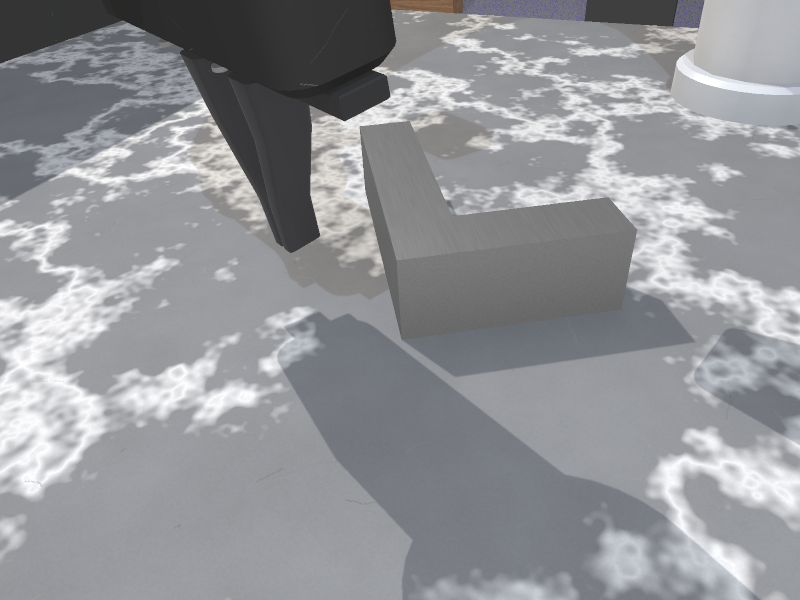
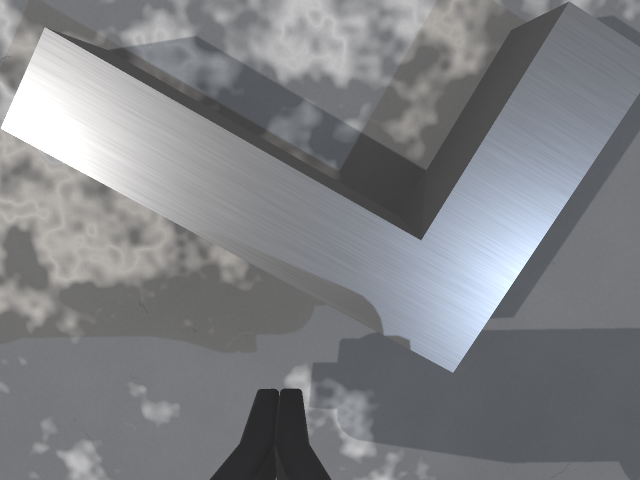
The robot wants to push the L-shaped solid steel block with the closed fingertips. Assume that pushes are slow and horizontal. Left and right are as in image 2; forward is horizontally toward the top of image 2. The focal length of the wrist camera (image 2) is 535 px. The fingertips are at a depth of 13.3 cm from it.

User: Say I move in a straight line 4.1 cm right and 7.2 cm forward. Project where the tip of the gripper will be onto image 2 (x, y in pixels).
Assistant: [460, 114]

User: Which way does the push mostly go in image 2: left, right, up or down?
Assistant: up

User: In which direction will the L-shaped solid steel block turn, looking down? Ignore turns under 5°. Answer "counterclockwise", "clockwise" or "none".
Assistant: counterclockwise
